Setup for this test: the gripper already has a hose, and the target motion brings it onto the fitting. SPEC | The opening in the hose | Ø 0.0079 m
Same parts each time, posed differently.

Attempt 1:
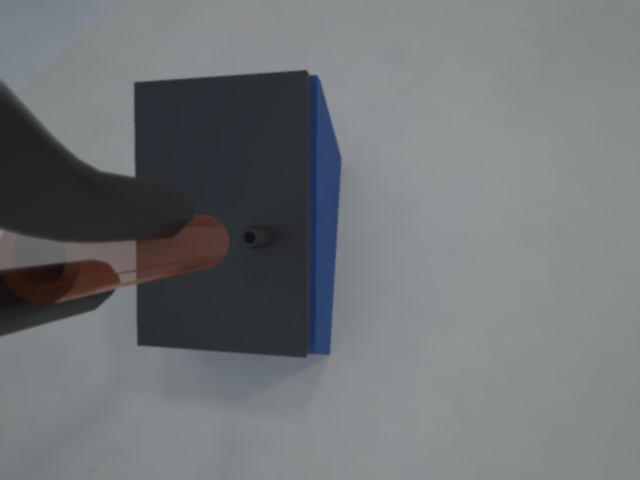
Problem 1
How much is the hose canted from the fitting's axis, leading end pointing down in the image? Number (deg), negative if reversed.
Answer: 0

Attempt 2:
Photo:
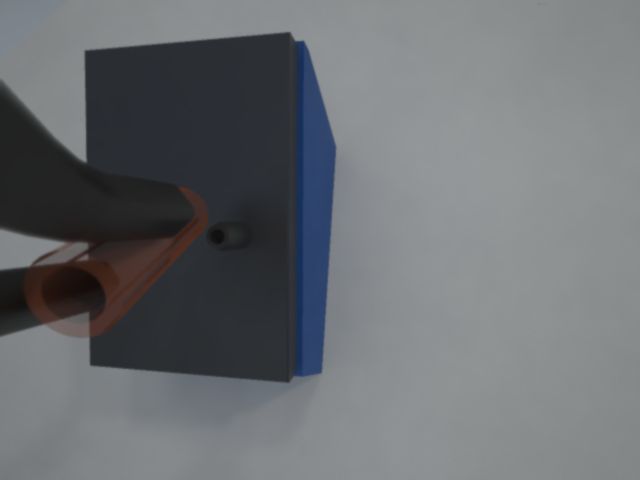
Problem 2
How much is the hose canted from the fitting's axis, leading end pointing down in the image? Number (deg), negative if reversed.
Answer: -16

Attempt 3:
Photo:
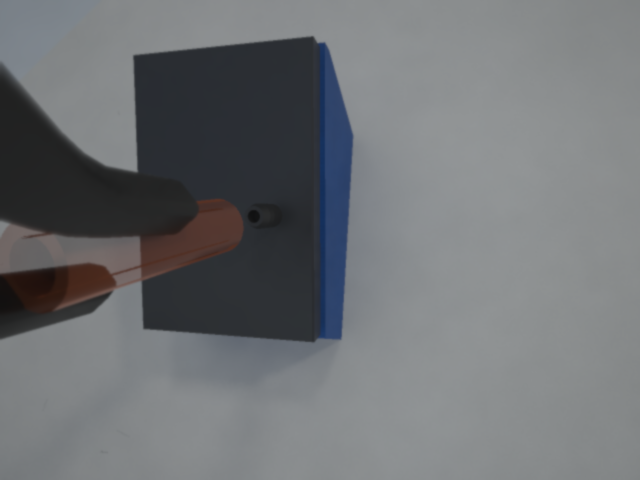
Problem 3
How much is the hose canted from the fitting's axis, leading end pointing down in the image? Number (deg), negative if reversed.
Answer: -4

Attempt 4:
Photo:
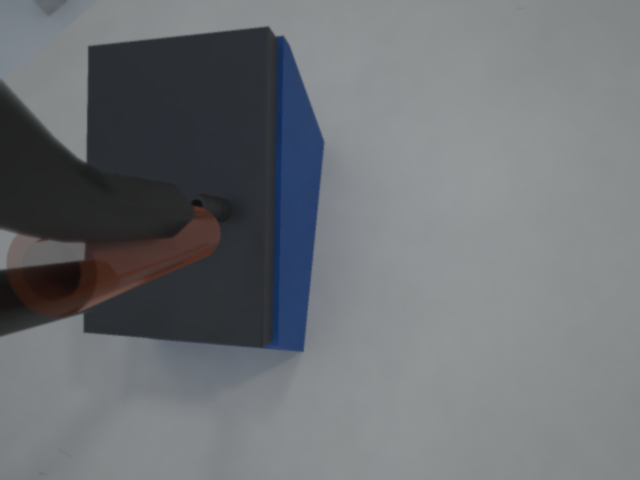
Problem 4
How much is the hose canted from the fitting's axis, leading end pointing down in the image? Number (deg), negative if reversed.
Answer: -7

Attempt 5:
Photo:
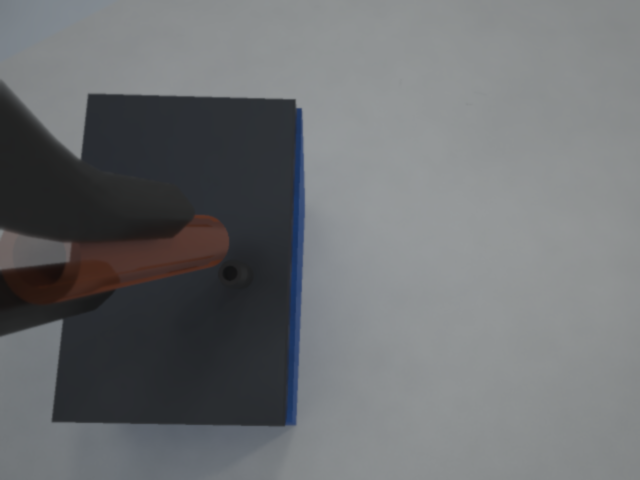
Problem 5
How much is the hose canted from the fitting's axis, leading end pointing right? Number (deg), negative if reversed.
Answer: 12

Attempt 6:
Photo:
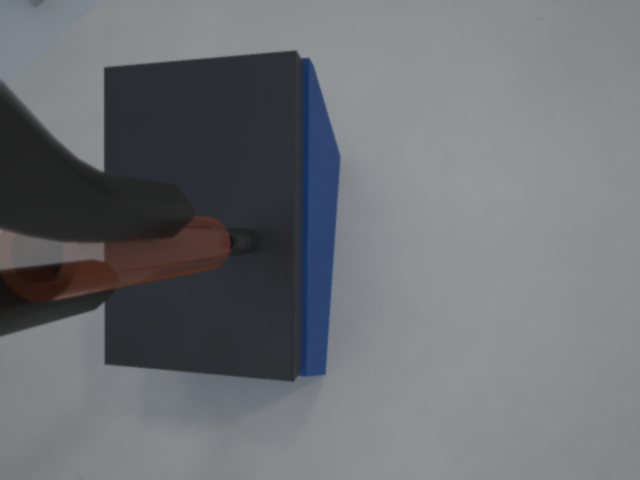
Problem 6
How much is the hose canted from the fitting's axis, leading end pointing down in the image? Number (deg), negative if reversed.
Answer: 0

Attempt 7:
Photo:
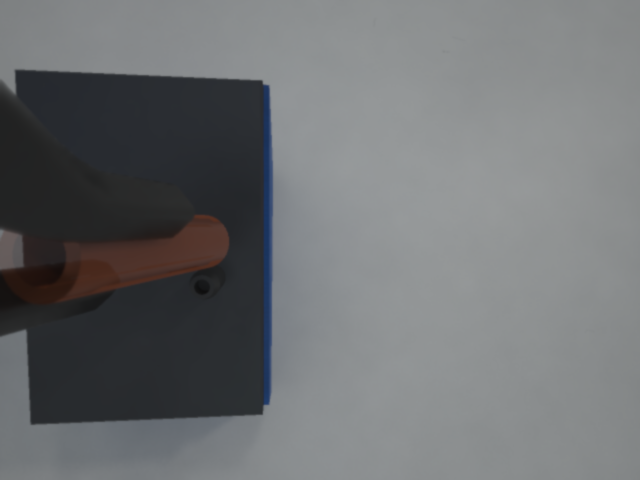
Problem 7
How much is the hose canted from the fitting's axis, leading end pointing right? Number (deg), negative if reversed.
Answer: 17

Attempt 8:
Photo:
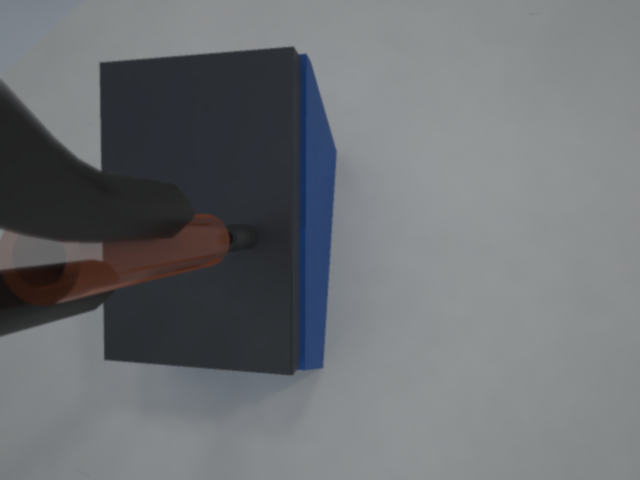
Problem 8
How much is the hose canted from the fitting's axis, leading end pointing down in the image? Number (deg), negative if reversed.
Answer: -1
